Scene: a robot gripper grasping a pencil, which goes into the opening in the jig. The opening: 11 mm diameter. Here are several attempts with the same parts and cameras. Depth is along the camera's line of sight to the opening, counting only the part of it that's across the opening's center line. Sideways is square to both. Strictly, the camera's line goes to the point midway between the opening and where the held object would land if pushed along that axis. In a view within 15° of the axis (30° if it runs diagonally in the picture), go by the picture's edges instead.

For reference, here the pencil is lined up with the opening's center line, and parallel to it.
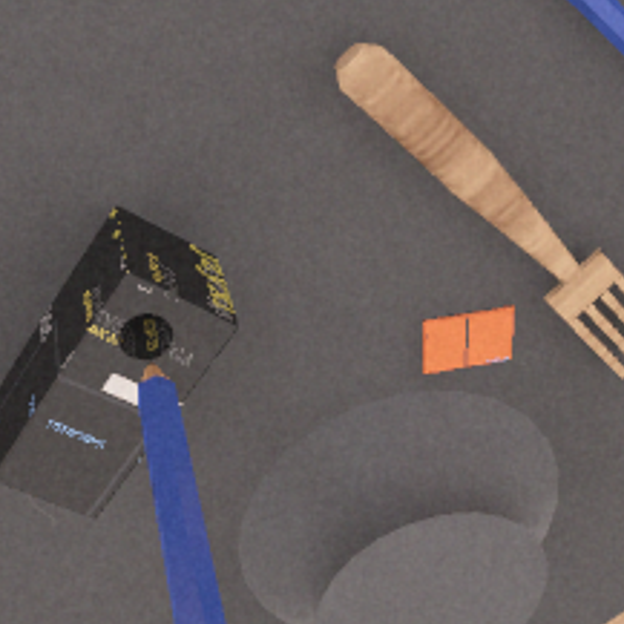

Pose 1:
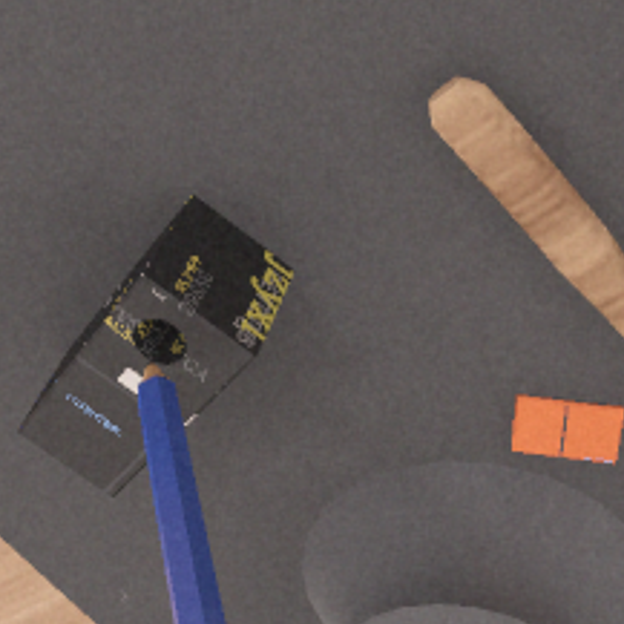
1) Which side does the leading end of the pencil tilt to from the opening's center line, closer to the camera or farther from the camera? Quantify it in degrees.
farther, 16°

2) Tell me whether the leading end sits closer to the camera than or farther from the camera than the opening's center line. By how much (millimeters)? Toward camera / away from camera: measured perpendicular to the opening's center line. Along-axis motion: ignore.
farther, 3.8 mm

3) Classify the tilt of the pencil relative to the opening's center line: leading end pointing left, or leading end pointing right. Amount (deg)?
left, 21°
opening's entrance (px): [159, 341]
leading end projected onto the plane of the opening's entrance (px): [154, 355]

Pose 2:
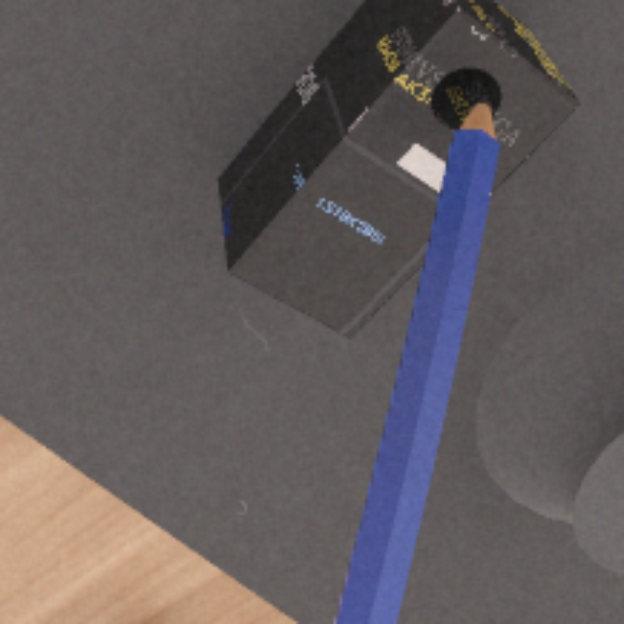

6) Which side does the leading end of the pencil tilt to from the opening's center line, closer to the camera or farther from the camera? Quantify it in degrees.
closer, 9°

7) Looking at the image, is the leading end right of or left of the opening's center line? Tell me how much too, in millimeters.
right, 2.7 mm

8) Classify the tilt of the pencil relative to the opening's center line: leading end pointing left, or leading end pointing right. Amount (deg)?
right, 28°
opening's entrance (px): [466, 99]
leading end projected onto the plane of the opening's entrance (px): [484, 95]

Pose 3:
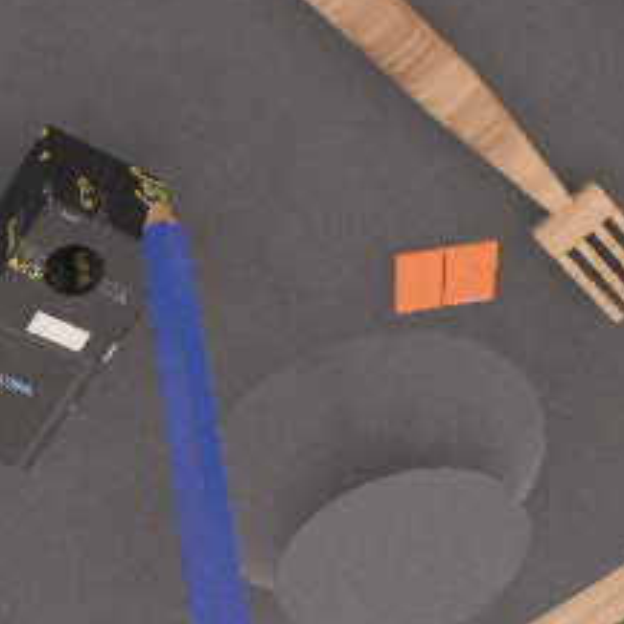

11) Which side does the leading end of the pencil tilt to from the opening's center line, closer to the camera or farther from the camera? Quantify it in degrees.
closer, 12°

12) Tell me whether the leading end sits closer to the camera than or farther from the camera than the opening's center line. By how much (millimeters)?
closer, 12.7 mm

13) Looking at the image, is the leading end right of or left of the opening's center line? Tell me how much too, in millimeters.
right, 16.0 mm
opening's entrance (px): [73, 271]
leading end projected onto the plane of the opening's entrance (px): [156, 196]

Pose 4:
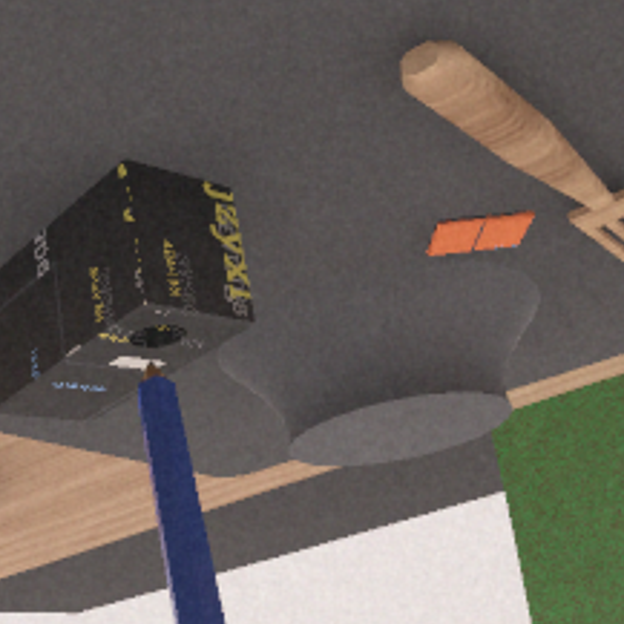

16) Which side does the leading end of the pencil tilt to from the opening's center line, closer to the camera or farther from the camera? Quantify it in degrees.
farther, 35°

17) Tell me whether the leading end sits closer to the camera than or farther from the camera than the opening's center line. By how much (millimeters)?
farther, 3.8 mm

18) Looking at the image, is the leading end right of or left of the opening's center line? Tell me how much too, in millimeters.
left, 2.2 mm
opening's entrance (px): [158, 336]
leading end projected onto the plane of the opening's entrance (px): [148, 345]
